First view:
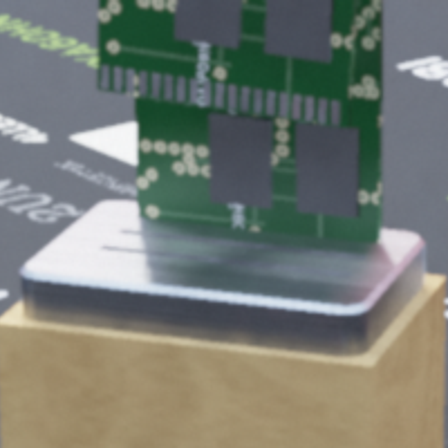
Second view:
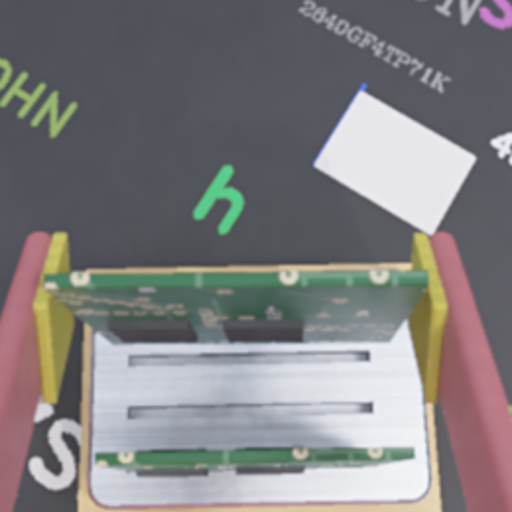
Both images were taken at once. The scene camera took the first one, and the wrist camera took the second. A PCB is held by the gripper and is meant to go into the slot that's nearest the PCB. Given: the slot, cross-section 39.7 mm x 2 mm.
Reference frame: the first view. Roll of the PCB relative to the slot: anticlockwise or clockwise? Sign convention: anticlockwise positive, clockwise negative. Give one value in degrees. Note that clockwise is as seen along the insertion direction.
-1

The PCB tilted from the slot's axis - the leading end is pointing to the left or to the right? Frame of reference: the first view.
Left

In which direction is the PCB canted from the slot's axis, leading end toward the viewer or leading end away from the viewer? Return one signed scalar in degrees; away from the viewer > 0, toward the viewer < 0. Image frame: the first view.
1

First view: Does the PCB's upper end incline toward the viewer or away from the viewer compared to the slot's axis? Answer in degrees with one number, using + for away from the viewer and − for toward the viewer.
-1
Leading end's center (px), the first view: (223, 108)
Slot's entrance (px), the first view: (224, 261)
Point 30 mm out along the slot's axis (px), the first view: (222, 68)
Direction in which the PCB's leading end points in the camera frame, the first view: [-0.08, 0.91, 0.42]
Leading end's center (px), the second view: (250, 338)
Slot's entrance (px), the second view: (249, 358)
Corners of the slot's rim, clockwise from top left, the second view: (127, 354), (370, 349), (371, 362), (127, 366)
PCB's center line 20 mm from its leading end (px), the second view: (245, 317)
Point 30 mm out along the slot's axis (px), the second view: (251, 332)
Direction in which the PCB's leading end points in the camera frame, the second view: [0.04, 0.36, 0.93]
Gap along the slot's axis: 24 mm
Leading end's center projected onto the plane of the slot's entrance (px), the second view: (249, 358)
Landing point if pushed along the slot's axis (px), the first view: (225, 261)
